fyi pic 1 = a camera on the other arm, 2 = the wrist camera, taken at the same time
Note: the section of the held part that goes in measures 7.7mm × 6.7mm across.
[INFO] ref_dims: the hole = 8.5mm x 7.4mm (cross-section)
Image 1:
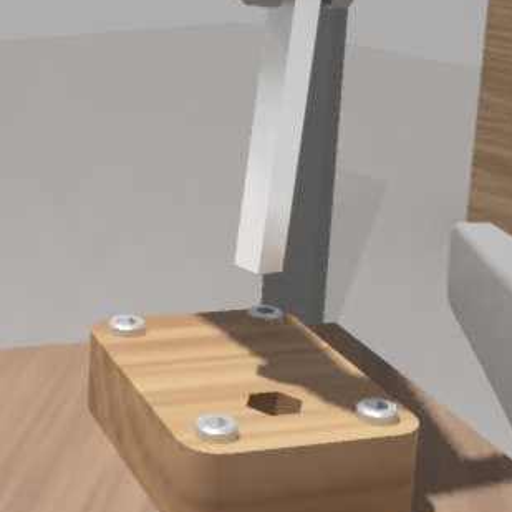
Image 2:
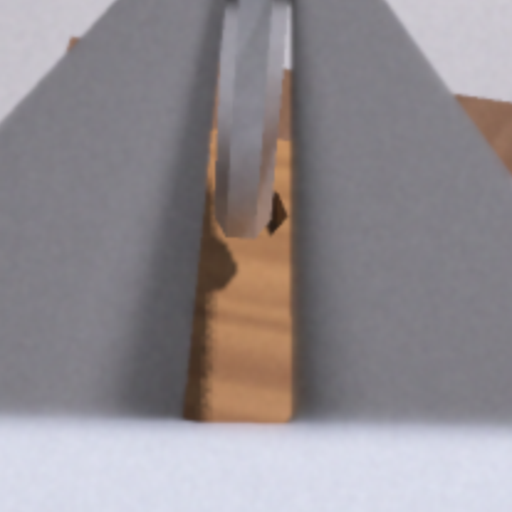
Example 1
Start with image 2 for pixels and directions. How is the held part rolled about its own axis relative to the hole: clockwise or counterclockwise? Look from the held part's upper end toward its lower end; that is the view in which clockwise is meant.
Counterclockwise
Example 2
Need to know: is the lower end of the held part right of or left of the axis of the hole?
Left
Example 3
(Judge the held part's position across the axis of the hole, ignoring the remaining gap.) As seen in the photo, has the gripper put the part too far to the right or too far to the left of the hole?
It has put it too far to the left.
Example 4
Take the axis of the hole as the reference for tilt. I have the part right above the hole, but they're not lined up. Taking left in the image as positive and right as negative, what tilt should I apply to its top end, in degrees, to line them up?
1.5°
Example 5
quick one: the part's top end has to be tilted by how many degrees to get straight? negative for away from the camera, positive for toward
+8.7°
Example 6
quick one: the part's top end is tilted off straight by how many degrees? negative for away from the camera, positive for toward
-8.7°
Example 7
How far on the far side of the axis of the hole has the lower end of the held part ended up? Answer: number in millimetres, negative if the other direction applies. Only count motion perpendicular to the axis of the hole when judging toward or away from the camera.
-10.3
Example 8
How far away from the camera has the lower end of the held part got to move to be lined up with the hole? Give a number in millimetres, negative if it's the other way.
10.3
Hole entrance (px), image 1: [274, 403]
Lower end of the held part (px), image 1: [258, 264]
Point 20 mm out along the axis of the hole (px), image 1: [284, 264]
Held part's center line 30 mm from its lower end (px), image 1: [285, 65]
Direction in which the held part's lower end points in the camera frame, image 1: [-0.09, 0.94, 0.34]
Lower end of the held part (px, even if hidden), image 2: [241, 219]
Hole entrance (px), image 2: [260, 212]
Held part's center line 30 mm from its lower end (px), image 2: [252, 61]
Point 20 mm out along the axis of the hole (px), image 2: [263, 138]
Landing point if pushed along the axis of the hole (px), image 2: [240, 277]
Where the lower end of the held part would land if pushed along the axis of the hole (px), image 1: [250, 372]
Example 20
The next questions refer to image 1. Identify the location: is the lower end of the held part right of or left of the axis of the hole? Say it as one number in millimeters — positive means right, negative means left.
-3.6
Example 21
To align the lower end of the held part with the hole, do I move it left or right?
Right
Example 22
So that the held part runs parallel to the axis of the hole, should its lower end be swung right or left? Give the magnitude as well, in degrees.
Right, 3.5 deg
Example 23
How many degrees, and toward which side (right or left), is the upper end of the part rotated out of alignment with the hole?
3.5° to the right
